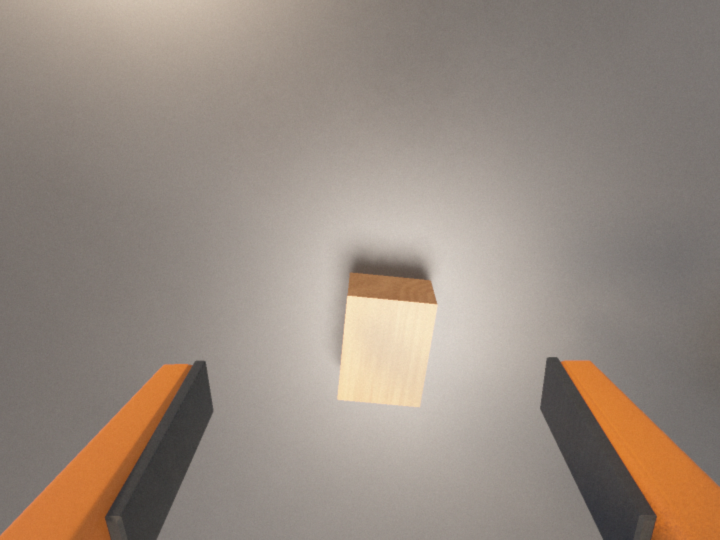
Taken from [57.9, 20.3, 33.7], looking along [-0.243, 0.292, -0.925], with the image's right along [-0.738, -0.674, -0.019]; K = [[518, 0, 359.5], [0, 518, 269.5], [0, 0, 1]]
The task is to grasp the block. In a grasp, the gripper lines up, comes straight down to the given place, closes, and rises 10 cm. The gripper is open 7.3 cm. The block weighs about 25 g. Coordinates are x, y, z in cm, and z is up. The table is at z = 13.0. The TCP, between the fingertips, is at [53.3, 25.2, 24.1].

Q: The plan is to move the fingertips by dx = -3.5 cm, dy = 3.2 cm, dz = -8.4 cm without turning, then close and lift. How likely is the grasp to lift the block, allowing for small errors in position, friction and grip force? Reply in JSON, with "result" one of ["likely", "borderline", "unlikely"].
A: {"result": "unlikely"}

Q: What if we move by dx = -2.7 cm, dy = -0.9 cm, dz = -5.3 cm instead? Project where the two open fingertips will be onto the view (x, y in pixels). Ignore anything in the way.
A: [340, 319] and [568, 317]

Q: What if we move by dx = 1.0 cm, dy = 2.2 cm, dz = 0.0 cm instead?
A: [118, 420] and [437, 418]
